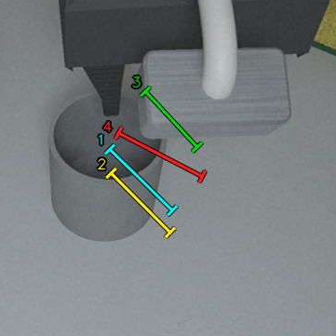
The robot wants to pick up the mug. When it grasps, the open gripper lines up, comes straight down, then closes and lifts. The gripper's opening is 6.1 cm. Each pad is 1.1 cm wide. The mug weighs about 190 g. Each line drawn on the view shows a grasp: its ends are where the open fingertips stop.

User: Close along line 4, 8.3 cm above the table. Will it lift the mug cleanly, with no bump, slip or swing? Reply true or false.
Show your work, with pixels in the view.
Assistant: Open fingertips: [118, 133] and [202, 176]
Way in: clear.
Between the pads: nothing. They close 0.7 cm short of it.
Answer: false
